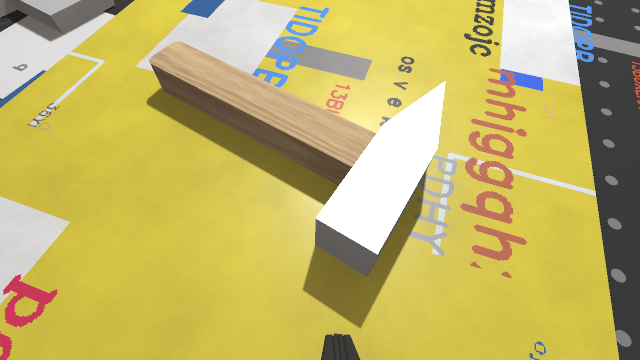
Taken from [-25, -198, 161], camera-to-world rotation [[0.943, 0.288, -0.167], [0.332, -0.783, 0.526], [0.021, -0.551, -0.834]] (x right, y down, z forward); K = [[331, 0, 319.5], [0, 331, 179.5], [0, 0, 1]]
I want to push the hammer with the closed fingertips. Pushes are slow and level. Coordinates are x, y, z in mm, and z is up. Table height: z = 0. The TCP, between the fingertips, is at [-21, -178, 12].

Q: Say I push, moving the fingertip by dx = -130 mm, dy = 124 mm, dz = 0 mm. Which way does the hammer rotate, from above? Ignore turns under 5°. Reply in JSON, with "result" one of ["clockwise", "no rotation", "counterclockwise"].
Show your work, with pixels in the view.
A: The push goes from [337, 346] to [209, 79].
In the view, it goes mostly up.
The center of mass is at [375, 171].
The push's line passes left of the center of mass.
Pushing up, left of the center of mass, turns it clockwise.
Answer: {"result": "clockwise"}

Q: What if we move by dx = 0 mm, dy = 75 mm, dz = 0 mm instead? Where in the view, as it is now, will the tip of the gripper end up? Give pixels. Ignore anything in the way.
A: [381, 196]

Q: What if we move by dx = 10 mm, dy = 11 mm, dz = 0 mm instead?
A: [368, 327]

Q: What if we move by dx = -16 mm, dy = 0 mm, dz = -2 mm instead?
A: [300, 333]

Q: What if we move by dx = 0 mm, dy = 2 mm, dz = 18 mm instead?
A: [342, 335]

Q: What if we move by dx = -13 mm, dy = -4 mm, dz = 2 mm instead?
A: [303, 344]

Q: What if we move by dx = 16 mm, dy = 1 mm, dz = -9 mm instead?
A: [372, 359]
